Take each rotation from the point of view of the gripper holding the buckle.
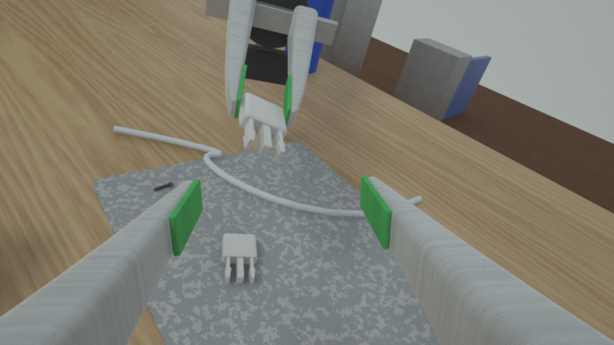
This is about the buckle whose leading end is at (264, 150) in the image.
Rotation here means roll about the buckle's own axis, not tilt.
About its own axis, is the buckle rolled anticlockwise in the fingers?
Yes

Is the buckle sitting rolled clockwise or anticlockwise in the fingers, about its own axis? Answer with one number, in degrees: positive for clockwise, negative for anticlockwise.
-17
